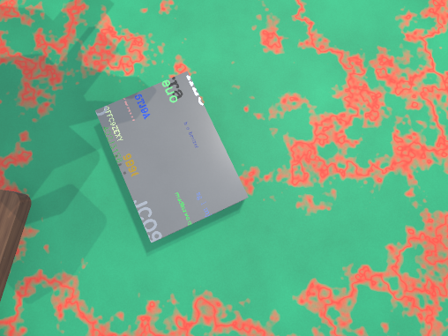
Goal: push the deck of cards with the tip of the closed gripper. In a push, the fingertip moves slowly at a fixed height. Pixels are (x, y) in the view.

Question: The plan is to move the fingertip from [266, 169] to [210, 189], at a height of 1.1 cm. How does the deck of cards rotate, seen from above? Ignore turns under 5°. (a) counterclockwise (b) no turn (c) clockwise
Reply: c
